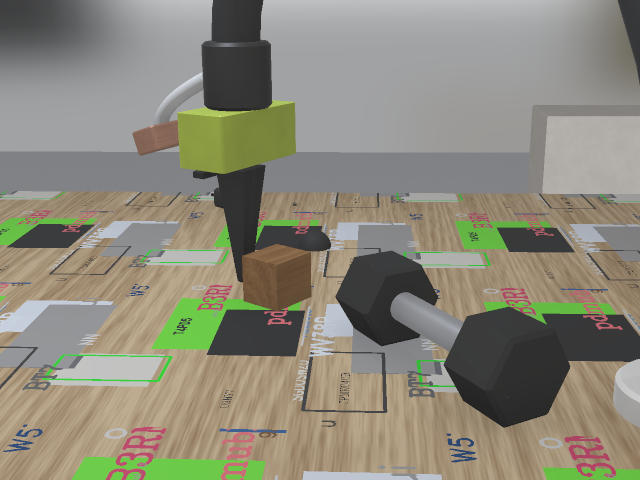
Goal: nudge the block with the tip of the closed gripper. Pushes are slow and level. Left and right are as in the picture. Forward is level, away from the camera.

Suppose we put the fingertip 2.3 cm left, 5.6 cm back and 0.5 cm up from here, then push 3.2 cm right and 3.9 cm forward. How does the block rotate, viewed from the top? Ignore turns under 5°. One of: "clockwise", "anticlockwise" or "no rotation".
clockwise
